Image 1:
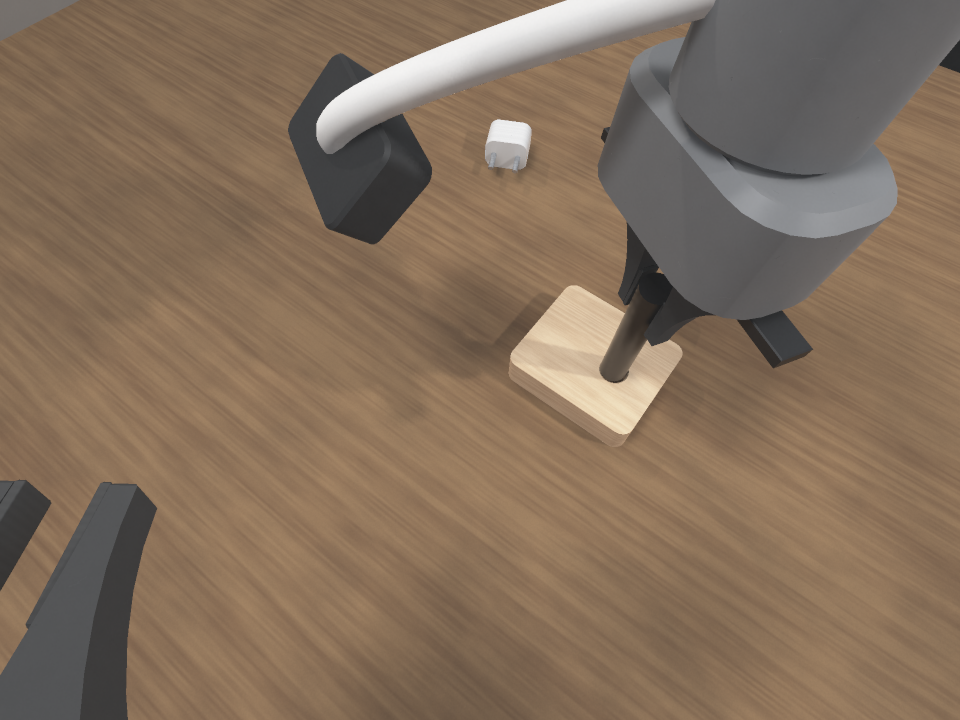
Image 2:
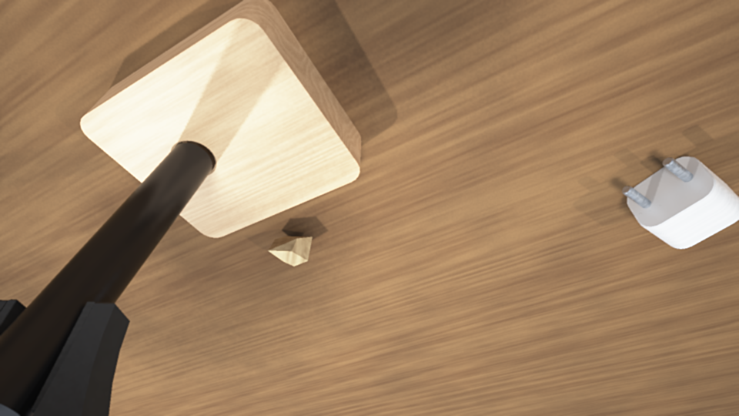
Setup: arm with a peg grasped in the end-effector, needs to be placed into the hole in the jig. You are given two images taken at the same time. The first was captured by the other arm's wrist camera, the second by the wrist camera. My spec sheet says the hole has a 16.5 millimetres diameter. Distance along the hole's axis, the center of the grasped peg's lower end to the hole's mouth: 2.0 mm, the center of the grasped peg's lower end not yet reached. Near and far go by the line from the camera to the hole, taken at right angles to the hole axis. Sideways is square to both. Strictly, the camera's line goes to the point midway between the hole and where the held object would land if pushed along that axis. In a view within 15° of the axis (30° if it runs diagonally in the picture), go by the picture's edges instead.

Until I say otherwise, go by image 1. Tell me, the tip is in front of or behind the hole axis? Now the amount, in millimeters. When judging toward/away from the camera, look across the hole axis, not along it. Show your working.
Image 1: tip at [613, 368], hole at [613, 370]
Image 2: tip at [192, 160], hole at [193, 159]
Let g be the gap along the axis, d the offset away from image 1's camera, and s the offset to the right in image 1
s ≈ -0.8 mm
In image 1 it looks 0.6 mm out along the axis: 0.51 g + 0.86 d = 0.6
In image 2 it looks -0.3 mm across the axis (right is positive): 0.96 d - 0.28 s = -0.3
Solving: g = 2.1 mm, d = -0.5 mm
Answer: In front, 0.5 mm
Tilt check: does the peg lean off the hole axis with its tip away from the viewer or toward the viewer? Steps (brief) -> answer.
If it were straight, the peg would be seen about 31° from end-on
It's seen about 24° from end-on
Its tail end leans 31 - 24 = 7° toward the viewer, so its tip points away from the viewer
Answer: Away
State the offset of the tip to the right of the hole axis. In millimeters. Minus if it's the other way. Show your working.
Tip at [613, 368], hole at [613, 370]
Gap along the axis ≈ 2.0 mm
Pushed straight in, it lands at [612, 370]
Its miss has a component of 1.3 px to the left
Scale that way ≈ 1.69 px/mm
Offset = 1.3 / 1.69 = 0.8 mm
Answer: -0.8
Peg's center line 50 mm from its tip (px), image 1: [631, 334]
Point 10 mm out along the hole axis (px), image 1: [617, 362]
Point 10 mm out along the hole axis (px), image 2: [185, 174]
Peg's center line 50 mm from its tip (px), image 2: [120, 248]
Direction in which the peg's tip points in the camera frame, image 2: [0.11, -0.62, 0.78]
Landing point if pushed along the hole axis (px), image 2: [193, 157]
